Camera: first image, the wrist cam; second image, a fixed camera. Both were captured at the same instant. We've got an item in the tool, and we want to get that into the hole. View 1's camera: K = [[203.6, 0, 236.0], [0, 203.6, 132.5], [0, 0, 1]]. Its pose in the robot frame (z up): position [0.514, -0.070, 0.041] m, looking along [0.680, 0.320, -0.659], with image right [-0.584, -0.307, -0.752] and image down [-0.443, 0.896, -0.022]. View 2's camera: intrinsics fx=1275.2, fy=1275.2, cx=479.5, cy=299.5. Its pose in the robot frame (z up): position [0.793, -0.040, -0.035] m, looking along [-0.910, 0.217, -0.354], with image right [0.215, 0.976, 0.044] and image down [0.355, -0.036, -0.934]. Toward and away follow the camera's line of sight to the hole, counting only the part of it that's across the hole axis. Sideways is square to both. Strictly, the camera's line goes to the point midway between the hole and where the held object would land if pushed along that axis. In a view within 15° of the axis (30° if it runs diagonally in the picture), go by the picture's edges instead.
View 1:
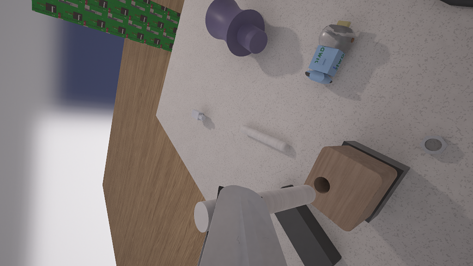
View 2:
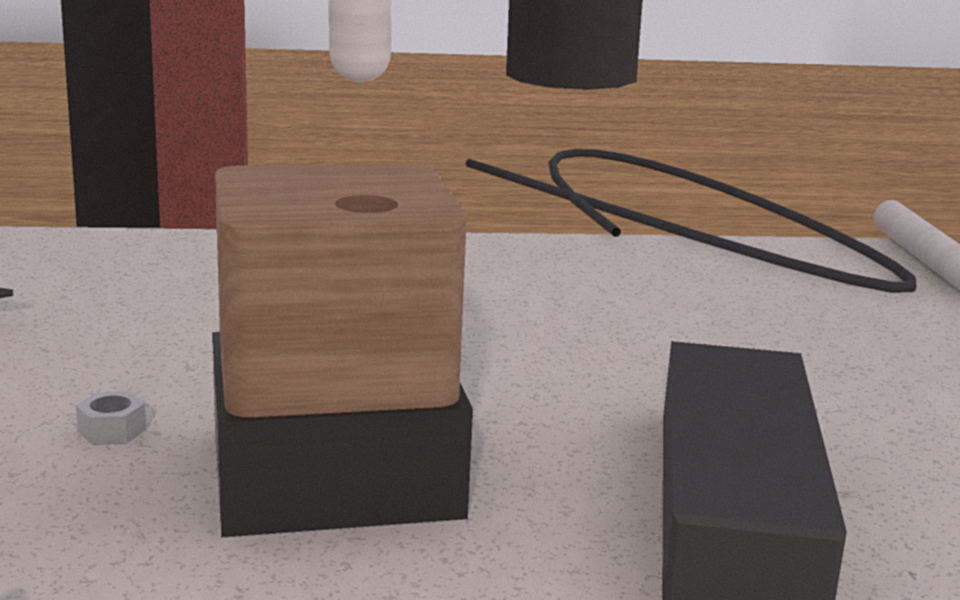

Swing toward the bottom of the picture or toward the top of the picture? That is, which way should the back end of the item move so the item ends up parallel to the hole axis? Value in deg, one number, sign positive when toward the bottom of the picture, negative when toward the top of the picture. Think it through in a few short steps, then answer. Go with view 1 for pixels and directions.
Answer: Tip at (310, 193)
50 mm back along its center line: (255, 205)
If it were straight, that would be at (257, 211)
The difference has a component of 6.4 px toward the top of the picture
At about 2.21 px/mm, that's 6.4 / 2.21 = 2.9 mm
Its back end leans asin(2.9 / 50) = 3° that way, so its tip points toward the bottom of the picture
Answer: +3

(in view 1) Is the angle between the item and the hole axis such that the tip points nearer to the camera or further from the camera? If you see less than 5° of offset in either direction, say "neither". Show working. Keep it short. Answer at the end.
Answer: If it were straight, the item would be seen about 32° from end-on
It's seen about 32° from end-on
Its back end leans 32 - 32 = 0°
Answer: neither

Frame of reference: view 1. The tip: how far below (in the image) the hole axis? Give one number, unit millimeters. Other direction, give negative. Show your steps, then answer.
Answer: Tip at (310, 193), hole at (321, 185)
Gap along the axis ≈ 22.7 mm
Pushed straight in, it lands at (327, 187)
Its miss has a component of 4.0 px toward the bottom of the picture
Scale that way ≈ 1.49 px/mm
Offset = 4.0 / 1.49 = 2.7 mm
Answer: +2.7

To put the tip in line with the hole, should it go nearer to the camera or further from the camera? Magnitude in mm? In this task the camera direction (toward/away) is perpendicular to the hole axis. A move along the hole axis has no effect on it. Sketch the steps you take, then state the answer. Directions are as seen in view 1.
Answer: View 1: tip at (310, 193), hole at (321, 185)
View 2: tip at (360, 80), hole at (366, 203)
Let g be the gap along the axis, d the offset away from view 1's camera, and s the offset downward in view 1
s ≈ 2.7 mm
In view 1 it looks 8.1 mm out along the axis: 0.48 g + 0.88 d - 0.02 s = 8.1
In view 2 it looks 22.9 mm out along the axis: 0.96 g - 0.14 d + 0.25 s = 22.9
Solving: g = 22.7 mm, d = -3.1 mm
Answer: 3.1 mm further
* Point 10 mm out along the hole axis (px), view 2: (367, 152)
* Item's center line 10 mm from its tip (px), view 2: (360, 27)
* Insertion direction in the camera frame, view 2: [-0.04, 0.93, 0.35]
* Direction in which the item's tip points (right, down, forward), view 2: [-0.03, 0.91, 0.41]
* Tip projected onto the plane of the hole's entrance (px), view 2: (359, 198)

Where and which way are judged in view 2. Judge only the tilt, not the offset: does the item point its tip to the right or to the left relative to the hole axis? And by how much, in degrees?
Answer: 1° right

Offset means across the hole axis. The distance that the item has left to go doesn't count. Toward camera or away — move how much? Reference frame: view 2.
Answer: 3.9 mm toward the camera.

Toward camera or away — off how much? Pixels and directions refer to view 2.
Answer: 3.9 mm away from the camera.
